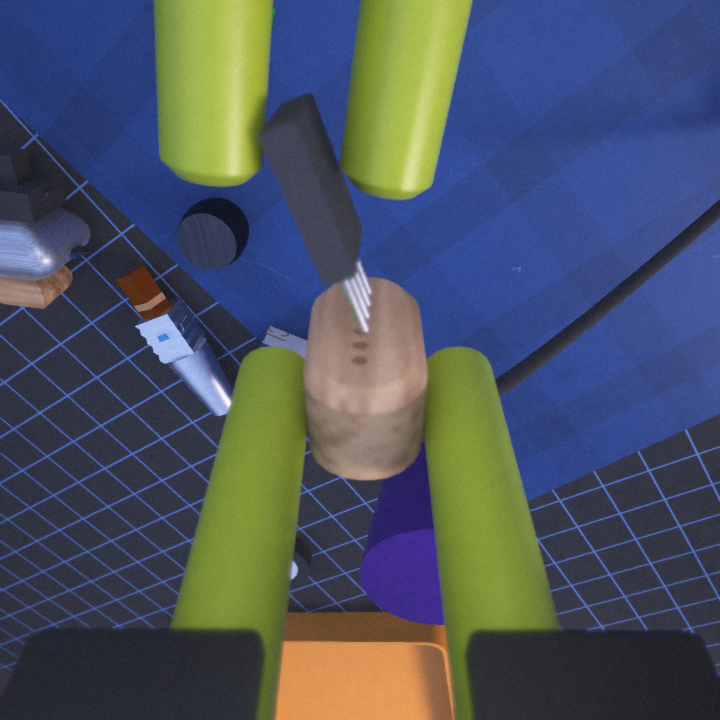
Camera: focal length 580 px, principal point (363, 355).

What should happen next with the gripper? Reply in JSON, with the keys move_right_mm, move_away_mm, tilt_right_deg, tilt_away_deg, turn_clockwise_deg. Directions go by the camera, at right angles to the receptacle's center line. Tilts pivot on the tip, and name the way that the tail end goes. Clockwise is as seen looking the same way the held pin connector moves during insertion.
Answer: {"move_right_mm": -0.9, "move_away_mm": -1.3, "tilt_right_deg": 19, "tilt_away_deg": -4, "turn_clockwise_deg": -2}

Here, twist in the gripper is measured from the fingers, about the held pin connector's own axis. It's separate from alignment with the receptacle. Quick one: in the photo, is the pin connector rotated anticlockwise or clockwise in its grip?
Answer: It's rotated clockwise in its grip.

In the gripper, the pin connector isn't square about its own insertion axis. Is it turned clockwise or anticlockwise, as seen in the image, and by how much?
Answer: clockwise, 18.7°

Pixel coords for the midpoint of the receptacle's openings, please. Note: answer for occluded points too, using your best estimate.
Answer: (360, 336)

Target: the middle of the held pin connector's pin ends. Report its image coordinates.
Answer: (366, 309)

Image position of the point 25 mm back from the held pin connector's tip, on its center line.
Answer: (298, 142)

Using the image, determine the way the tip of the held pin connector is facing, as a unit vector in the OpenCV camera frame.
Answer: [0.33, 0.78, 0.54]

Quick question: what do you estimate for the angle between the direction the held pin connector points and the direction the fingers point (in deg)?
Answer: 28.4°

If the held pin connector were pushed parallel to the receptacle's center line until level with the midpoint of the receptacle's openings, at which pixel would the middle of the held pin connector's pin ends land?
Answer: (366, 331)
